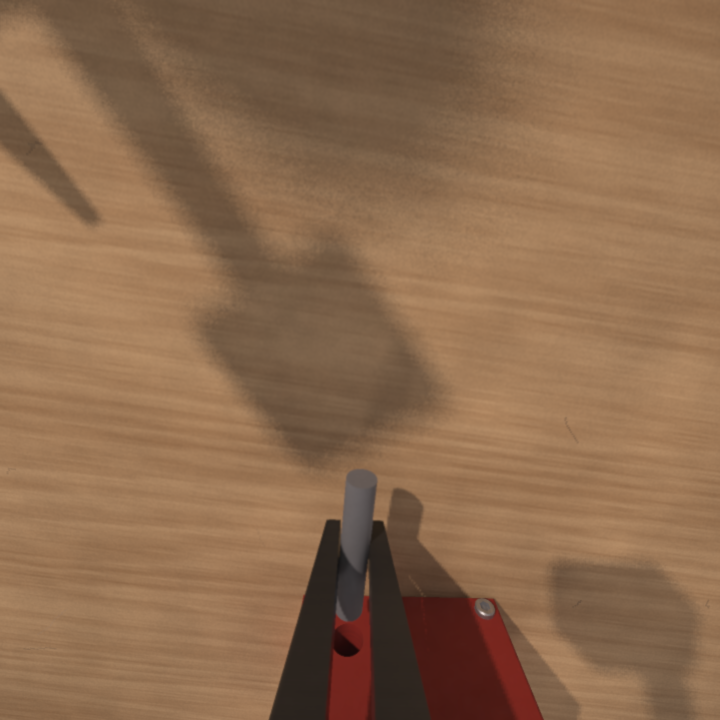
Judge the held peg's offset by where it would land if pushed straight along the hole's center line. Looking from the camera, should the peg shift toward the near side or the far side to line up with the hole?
Far side
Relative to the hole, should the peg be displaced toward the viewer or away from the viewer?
Away from the viewer
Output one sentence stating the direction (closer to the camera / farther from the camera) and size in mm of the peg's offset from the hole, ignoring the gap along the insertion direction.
The peg is 0.7 mm closer to the camera.
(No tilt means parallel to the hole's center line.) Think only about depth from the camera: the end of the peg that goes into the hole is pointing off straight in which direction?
Away from the camera
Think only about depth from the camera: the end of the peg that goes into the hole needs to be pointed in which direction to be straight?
Toward the camera
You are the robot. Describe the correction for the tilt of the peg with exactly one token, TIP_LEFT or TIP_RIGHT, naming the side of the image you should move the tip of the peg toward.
TIP_RIGHT
